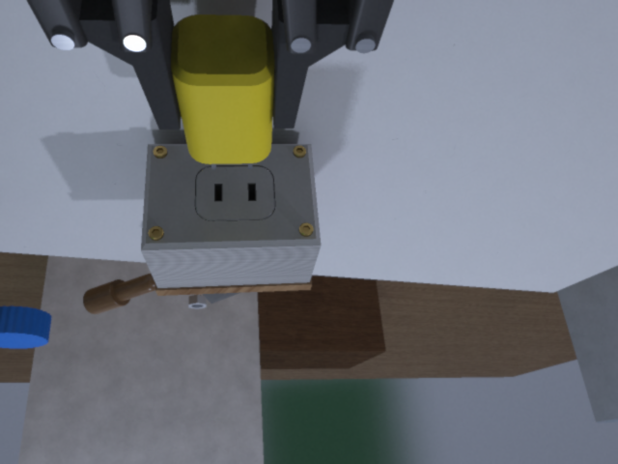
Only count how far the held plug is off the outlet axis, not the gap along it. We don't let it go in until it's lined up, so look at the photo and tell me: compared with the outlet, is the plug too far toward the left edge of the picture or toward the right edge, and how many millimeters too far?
Toward the left edge, 0.7 mm
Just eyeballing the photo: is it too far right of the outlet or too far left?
It's too far left.
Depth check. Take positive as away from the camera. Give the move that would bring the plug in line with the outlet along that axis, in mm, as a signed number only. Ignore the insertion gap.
-3.7
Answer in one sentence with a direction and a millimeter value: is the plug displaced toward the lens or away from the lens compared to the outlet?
It is displaced 3.7 mm away from the lens.
